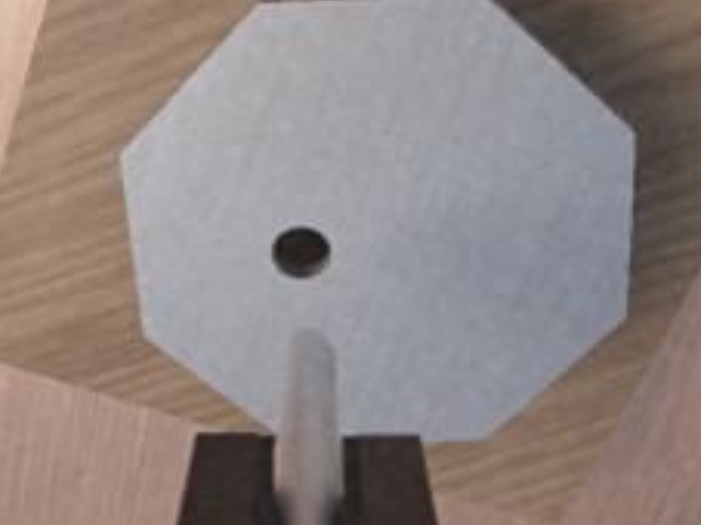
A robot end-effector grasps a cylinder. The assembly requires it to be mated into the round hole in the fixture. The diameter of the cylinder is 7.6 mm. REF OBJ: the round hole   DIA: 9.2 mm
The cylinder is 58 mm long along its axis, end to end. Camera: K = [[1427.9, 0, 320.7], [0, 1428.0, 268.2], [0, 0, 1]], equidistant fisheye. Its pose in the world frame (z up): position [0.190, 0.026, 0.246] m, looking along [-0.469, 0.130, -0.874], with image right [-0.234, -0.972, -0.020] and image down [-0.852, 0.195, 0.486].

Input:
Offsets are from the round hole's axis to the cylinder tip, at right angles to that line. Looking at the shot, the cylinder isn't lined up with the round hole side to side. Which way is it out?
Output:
Right
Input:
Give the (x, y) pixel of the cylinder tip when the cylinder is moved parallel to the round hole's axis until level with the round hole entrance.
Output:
[313, 243]
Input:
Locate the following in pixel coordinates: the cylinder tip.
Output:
[308, 344]
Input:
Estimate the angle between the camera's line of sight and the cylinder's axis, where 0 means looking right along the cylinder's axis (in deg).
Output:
29°
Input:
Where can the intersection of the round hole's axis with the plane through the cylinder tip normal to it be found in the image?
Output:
[295, 355]
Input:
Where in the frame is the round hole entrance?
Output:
[301, 253]
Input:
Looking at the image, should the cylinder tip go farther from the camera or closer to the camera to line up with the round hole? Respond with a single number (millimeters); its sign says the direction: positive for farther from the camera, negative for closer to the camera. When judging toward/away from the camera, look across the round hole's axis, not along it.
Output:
2.0
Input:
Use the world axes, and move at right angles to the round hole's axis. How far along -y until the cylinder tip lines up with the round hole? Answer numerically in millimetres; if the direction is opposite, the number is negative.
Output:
-2.3
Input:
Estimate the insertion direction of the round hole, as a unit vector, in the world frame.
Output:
[0.00, 0.00, -1.00]
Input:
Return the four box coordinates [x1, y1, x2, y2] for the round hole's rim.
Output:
[272, 227, 330, 279]
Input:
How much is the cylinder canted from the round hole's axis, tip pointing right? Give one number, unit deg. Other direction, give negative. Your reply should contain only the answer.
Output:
-1
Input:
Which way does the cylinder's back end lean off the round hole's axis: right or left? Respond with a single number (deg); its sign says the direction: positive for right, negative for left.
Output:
1
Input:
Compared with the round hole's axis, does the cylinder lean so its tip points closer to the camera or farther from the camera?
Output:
Farther
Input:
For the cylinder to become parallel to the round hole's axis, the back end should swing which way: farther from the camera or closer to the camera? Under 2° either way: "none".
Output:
Farther
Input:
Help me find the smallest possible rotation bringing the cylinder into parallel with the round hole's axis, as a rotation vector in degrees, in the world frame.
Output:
[-2, -3, 0]
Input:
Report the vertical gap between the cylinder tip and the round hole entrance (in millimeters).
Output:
29.6 mm
